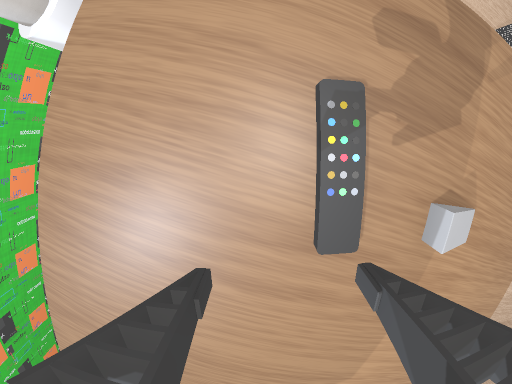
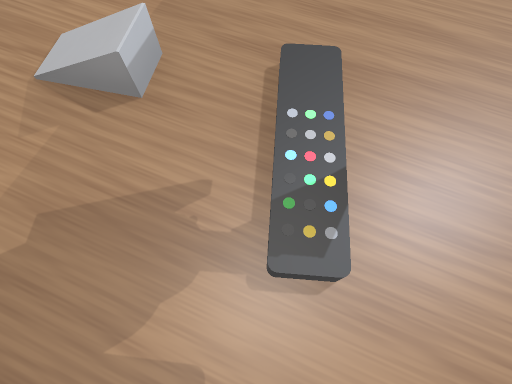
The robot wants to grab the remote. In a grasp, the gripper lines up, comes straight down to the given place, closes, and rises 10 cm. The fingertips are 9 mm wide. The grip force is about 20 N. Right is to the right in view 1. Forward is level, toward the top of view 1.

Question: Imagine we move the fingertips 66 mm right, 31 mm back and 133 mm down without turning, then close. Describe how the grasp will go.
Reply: It's held firmly, and lifts cleanly.
